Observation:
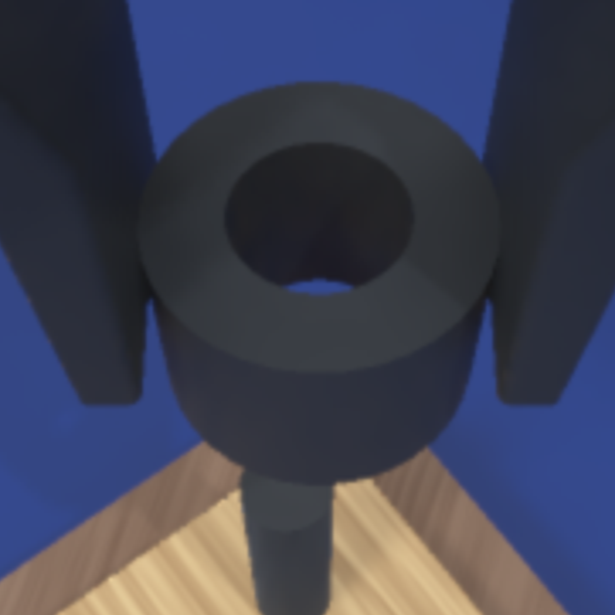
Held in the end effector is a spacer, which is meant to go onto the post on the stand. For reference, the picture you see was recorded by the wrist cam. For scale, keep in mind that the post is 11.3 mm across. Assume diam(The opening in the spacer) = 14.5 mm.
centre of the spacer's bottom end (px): x=319, y=347
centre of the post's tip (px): x=286, y=486
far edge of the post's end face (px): x=285, y=443
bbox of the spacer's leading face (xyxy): [167, 223, 471, 486]
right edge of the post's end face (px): x=334, y=485
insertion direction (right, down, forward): [0.00, 0.30, 0.96]
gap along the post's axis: 36.6 mm
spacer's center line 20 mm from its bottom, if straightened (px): x=319, y=219
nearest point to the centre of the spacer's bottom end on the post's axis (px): x=276, y=329
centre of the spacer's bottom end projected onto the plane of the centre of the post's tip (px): x=319, y=501
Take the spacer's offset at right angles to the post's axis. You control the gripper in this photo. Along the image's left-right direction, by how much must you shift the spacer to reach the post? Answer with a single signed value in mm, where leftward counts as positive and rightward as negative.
+3.8 mm
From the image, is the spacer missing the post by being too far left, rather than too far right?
No
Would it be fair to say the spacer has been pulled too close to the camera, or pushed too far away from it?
pulled
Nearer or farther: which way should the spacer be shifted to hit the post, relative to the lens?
Farther
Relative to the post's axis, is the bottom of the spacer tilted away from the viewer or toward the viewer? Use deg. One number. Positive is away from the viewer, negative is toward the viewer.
0.0
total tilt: 0.0°
